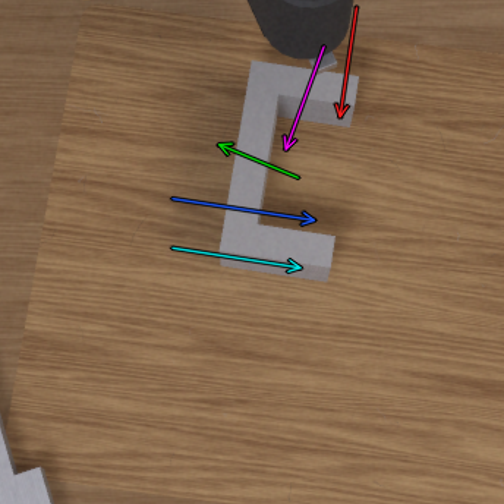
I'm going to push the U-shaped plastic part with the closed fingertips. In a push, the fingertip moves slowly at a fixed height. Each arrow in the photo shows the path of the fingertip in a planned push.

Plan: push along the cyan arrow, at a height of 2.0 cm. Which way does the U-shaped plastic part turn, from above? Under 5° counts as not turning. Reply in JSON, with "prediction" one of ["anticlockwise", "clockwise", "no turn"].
{"prediction": "anticlockwise"}
